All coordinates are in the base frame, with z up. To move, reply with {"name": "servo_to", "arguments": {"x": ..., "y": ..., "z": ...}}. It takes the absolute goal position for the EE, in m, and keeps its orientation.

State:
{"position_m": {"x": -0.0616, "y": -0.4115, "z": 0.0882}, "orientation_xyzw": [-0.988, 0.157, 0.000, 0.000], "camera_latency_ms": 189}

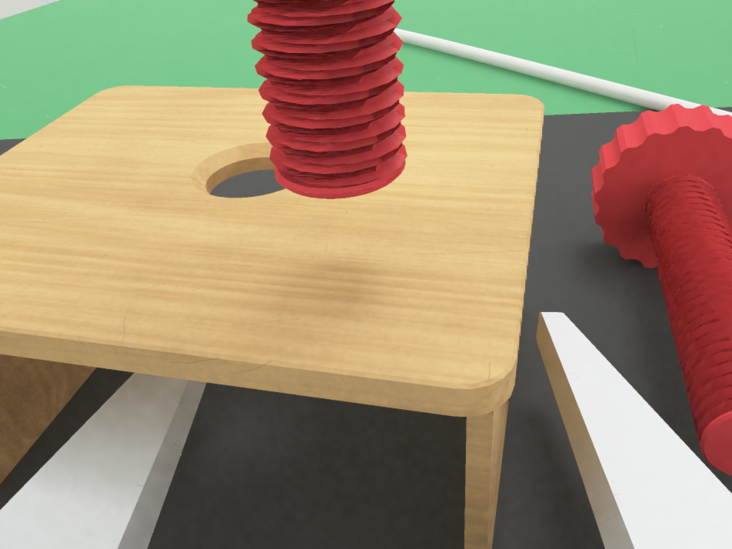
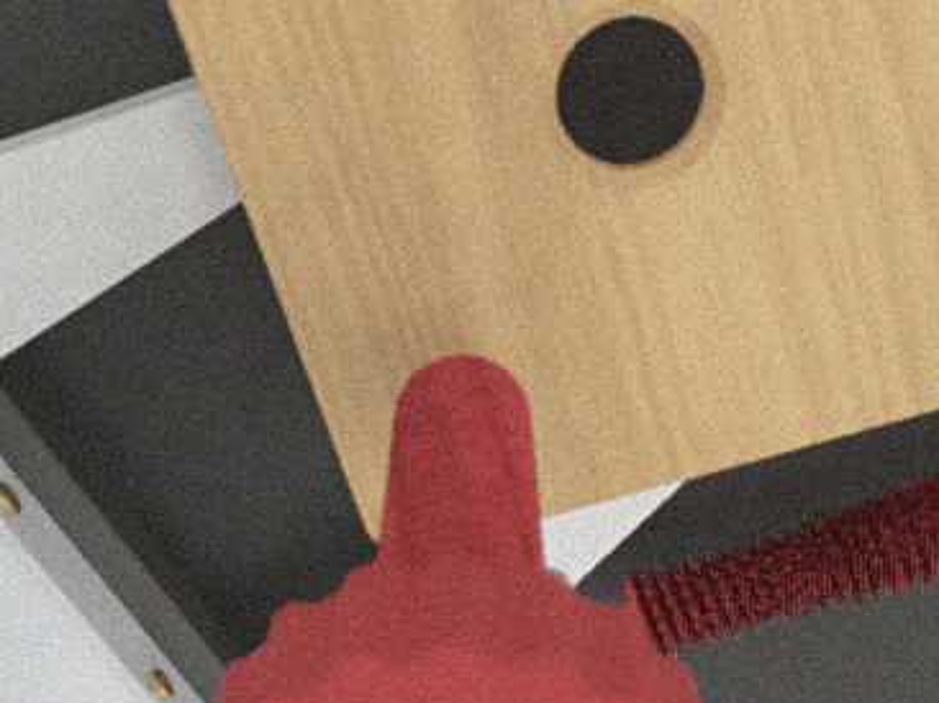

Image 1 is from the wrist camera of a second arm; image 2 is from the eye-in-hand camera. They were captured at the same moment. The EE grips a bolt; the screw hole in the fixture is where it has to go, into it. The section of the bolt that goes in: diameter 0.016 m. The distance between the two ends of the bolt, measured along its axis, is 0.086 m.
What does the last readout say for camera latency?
189 ms

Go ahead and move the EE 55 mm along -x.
{"name": "servo_to", "arguments": {"x": -0.1166, "y": -0.4115, "z": 0.0882}}

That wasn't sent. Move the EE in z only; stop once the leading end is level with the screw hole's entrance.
{"name": "servo_to", "arguments": {"x": -0.0616, "y": -0.4115, "z": 0.0733}}
